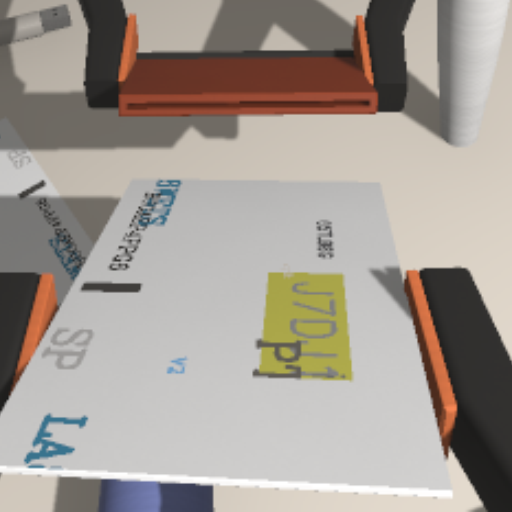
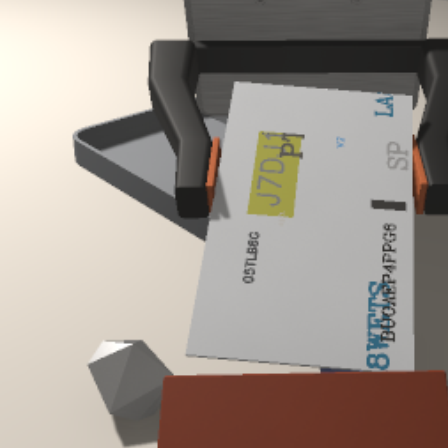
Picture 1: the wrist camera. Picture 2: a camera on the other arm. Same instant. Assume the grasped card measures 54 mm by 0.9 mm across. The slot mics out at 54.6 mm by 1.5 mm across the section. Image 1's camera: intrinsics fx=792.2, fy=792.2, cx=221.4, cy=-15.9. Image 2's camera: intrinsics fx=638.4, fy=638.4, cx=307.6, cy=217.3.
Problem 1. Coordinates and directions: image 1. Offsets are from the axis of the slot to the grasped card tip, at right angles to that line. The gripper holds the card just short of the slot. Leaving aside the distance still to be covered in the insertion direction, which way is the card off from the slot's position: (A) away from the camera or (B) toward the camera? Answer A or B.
A

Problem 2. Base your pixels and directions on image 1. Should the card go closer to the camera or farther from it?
Closer

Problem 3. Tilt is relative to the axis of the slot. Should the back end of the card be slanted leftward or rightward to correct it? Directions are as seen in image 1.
It should be slanted rightward.

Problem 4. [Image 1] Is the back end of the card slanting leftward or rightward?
It slants leftward.

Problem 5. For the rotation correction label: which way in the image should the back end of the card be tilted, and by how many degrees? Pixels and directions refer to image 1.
Right, 6°
